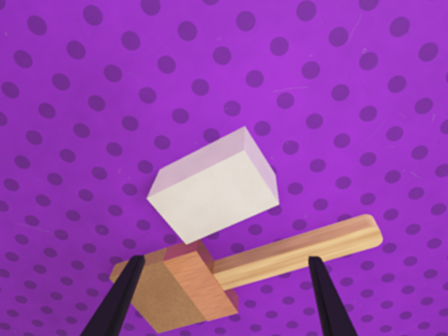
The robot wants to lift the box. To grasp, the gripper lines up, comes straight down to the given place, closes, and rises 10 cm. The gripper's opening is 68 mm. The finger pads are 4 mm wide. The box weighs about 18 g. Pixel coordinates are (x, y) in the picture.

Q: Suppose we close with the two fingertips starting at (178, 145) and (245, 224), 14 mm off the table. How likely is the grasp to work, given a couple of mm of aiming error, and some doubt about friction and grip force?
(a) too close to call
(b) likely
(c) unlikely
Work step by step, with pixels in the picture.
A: Way in: clear.
The fingers overlap it by 15 mm from their tips.
Width at the pads: 38 mm
Once gripped, the pads press on it head-on.
Weight: about 18 g
Center of mass: (215, 185), 2 mm horizontally from the middle of where it's gripped
The pads can hold that.
Answer: b
